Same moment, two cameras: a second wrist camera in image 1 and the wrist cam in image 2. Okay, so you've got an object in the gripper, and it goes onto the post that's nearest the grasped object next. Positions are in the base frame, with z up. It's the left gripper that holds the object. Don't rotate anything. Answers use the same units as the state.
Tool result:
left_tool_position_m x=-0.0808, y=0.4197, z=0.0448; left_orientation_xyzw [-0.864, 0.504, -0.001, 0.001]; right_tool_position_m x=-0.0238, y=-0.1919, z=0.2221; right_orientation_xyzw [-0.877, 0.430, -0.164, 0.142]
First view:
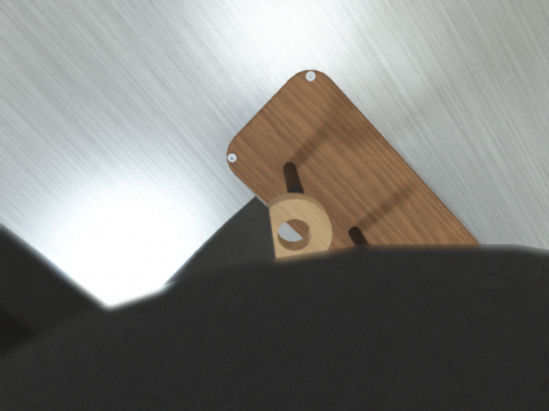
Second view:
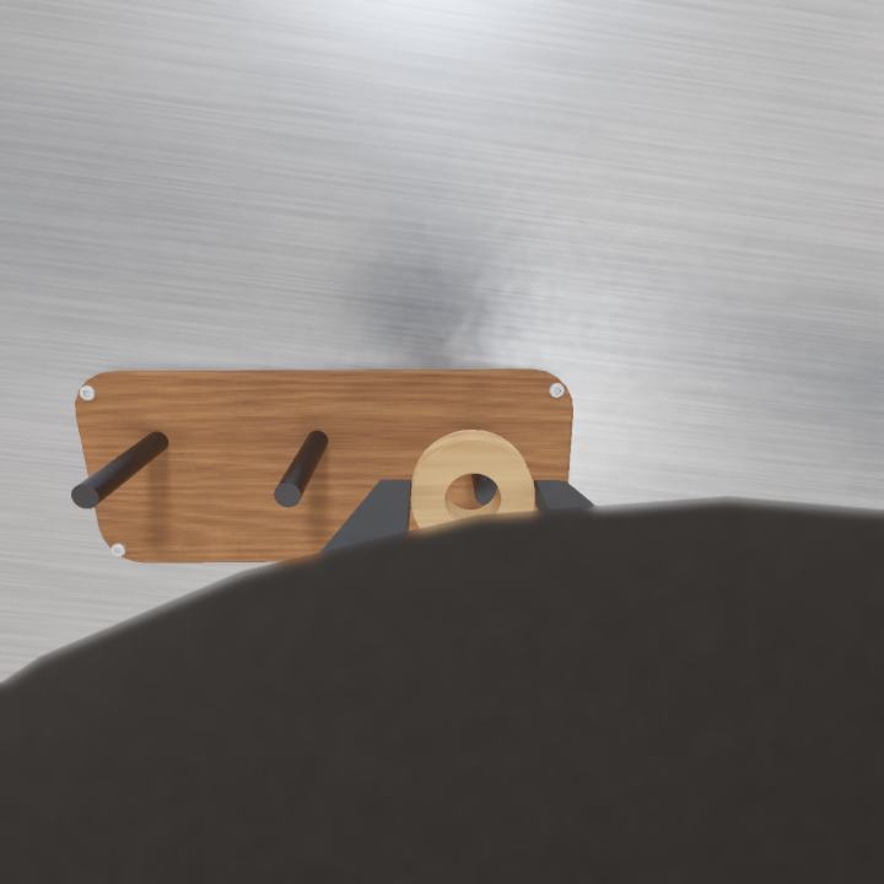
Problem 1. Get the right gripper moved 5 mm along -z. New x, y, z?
x=-0.0238, y=-0.1919, z=0.2171
